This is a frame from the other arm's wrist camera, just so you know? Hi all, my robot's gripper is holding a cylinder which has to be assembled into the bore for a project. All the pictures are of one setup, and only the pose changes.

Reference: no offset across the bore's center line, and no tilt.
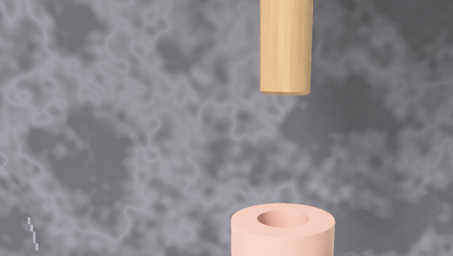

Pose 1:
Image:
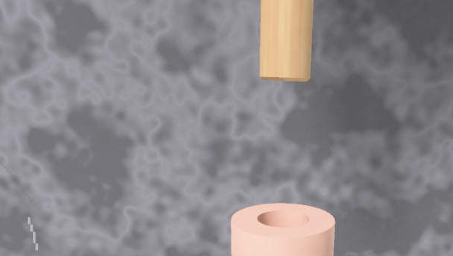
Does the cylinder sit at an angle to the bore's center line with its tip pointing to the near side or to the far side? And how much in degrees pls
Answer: 0°

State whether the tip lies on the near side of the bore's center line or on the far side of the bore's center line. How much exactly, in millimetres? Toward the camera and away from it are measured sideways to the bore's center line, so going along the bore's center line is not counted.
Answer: 0.0 mm

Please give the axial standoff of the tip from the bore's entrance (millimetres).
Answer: 23.3

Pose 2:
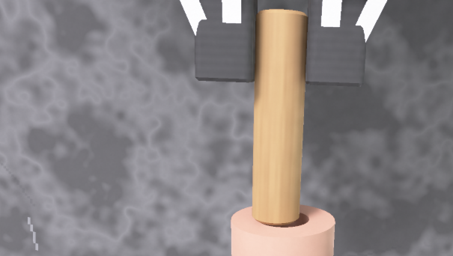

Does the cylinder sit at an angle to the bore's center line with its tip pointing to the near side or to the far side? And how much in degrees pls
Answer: 0°

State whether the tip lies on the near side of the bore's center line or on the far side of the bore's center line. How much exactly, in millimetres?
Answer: 0.6 mm to the near side

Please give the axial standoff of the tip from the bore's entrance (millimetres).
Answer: 0.2
